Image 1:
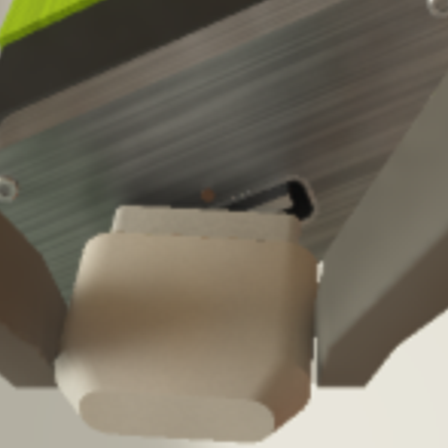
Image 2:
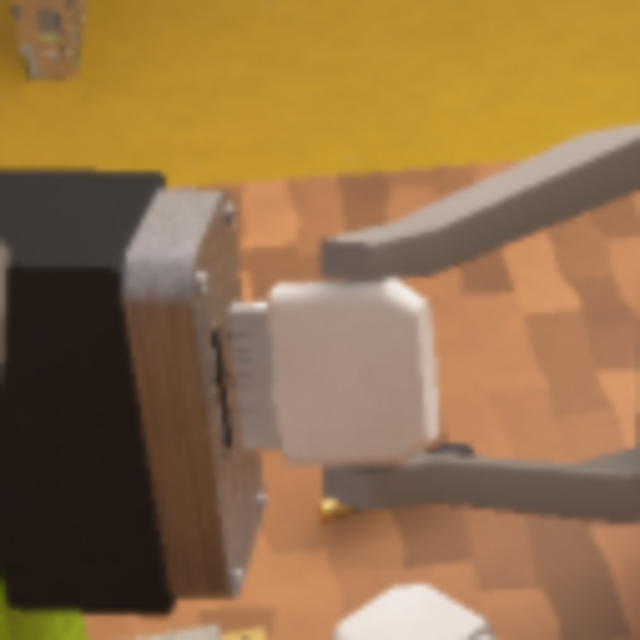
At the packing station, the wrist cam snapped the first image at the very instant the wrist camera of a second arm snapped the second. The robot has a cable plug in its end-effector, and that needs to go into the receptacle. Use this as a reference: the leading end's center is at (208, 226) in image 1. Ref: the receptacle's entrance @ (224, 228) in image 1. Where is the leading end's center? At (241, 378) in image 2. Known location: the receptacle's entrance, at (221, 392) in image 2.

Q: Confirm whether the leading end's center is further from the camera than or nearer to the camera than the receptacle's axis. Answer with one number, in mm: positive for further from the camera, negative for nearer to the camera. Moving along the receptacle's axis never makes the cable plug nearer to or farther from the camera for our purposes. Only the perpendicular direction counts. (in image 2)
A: +1.9

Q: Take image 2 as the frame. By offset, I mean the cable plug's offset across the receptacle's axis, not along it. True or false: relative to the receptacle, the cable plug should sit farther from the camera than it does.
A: False

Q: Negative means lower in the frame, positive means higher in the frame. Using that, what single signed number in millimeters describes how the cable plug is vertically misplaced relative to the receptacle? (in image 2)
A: +2.9 mm

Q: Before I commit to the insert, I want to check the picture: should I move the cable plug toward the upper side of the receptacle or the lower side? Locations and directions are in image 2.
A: Move it toward the lower side in the picture.

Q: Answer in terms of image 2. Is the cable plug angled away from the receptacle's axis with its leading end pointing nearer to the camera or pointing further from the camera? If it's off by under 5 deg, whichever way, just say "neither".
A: further

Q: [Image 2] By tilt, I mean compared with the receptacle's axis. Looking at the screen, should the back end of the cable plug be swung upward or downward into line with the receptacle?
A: downward

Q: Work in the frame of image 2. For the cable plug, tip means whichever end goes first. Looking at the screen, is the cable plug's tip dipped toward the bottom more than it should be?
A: Yes

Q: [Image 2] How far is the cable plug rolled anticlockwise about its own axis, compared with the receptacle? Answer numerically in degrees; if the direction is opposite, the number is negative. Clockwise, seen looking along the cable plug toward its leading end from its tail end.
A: -23

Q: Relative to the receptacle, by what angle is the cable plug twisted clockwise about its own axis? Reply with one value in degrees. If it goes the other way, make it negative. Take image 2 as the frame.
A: +23
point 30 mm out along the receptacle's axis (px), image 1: (222, 340)
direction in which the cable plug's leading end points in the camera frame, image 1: [0.08, -0.80, 0.60]
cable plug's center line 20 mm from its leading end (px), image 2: (337, 374)
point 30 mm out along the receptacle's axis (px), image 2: (373, 397)
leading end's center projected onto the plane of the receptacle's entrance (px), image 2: (223, 377)
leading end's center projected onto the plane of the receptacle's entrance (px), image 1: (208, 215)

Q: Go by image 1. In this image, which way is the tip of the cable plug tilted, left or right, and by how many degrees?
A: Right, 5 degrees

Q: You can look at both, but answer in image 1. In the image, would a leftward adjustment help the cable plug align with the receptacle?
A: No

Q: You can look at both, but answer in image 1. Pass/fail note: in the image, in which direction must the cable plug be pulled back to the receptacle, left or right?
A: Right
